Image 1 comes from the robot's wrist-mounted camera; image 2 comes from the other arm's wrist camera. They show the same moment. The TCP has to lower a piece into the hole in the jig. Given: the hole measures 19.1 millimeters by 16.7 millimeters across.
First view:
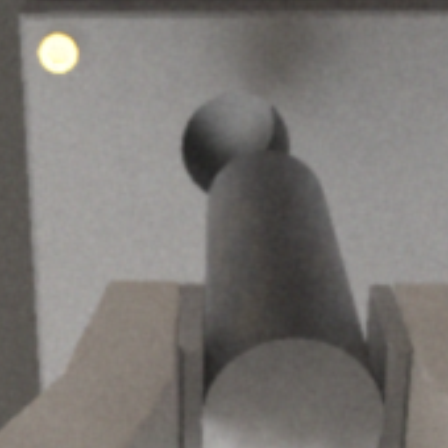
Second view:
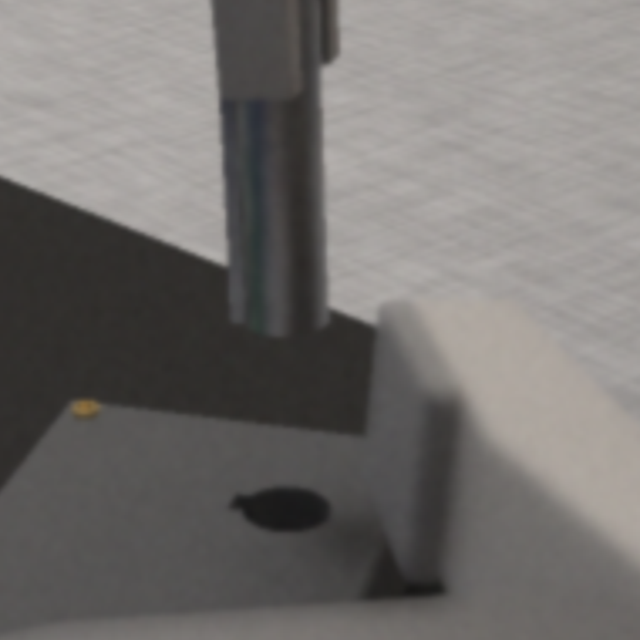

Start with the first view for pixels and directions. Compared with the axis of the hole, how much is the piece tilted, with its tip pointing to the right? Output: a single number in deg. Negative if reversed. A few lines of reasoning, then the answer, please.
Tip at [266, 208]
50 mm back along its center line: [287, 382]
If it were straight, that would be at [335, 350]
The difference has a component of 45.9 px to the left
At about 11.53 px/mm, that's 45.9 / 11.53 = 4.0 mm
Its tail end leans asin(4.0 / 50) = 5° that way, so its tip points to the right
Final answer: 5
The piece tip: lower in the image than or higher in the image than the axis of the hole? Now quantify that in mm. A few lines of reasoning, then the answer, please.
Tip at [266, 208], hole at [235, 148]
Gap along the axis ≈ 38.8 mm
Pushed straight in, it lands at [235, 147]
Its miss has a component of 1.1 px toward the top of the picture
Scale that way ≈ 6.54 px/mm
Offset = 1.1 / 6.54 = 0.2 mm
Final answer: 0.2 mm higher
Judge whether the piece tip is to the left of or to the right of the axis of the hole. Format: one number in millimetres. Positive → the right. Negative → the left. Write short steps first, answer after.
Tip at [266, 208], hole at [235, 148]
Gap along the axis ≈ 38.8 mm
Pushed straight in, it lands at [235, 147]
Its miss has a component of 0.2 px to the right
Scale that way ≈ 6.54 px/mm
Offset = 0.2 / 6.54 = 0.0 mm
Final answer: 0.0
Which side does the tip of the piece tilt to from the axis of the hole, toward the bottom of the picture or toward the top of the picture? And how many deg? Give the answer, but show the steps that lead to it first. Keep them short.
Tip at [266, 208]
50 mm back along its center line: [287, 382]
If it were straight, that would be at [335, 350]
The difference has a component of 31.4 px toward the bottom of the picture
At about 10.85 px/mm, that's 31.4 / 10.85 = 2.9 mm
Its tail end leans asin(2.9 / 50) = 3° that way, so its tip points toward the top of the picture
Final answer: 3° up
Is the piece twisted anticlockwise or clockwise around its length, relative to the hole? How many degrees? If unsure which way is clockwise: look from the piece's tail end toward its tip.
0°
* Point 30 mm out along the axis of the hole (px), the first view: [257, 193]
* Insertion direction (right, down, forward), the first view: [-0.09, -0.36, 0.93]
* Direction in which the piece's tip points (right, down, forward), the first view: [-0.01, -0.42, 0.91]
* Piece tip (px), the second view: [286, 321]
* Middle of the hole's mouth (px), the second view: [286, 509]
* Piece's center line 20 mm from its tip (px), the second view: [282, 212]
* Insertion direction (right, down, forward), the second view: [0.07, 0.88, 0.47]
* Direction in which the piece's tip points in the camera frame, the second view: [0.09, 0.92, 0.38]
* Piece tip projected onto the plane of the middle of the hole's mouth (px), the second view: [287, 509]
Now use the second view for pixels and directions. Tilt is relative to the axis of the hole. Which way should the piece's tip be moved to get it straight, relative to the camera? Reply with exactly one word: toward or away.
away
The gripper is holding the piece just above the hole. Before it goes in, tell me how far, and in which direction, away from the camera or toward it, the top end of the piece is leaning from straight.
5 degrees, away from the camera
